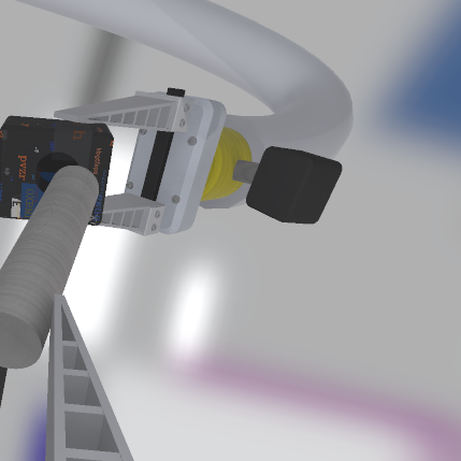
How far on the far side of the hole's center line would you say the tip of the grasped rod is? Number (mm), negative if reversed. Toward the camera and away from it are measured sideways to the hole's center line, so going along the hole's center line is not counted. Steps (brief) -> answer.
Tip at (74, 188), hole at (57, 175)
Gap along the axis ≈ 17.1 mm
Pushed straight in, it lands at (73, 175)
Its miss has a component of 2.0 px away from the camera
Scale that way ≈ 2.36 px/mm
Offset = 2.0 / 2.36 = 0.8 mm
Answer: +0.8
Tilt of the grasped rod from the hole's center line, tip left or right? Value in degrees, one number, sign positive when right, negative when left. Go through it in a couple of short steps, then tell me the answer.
Tip at (74, 188)
50 mm back along its center line: (41, 260)
If it were straight, that would be at (80, 240)
The difference has a component of 41.0 px left
At about 3.45 px/mm, that's 41.0 / 3.45 = 11.9 mm
Its rear end leans asin(11.9 / 50) = 14° that way, so its tip points right
Answer: +14
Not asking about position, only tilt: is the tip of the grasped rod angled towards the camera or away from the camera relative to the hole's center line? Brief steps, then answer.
Tip at (74, 188)
50 mm back along its center line: (41, 260)
If it were straight, that would be at (80, 240)
The difference has a component of 20.5 px away from the camera
At about 3.12 px/mm, that's 20.5 / 3.12 = 6.6 mm
Its rear end leans asin(6.6 / 50) = 8° that way, so its tip points towards the camera
Answer: towards
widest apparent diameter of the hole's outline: 46 px
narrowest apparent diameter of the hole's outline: 45 px
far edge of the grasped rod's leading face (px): (76, 209)
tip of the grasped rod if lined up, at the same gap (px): (57, 187)
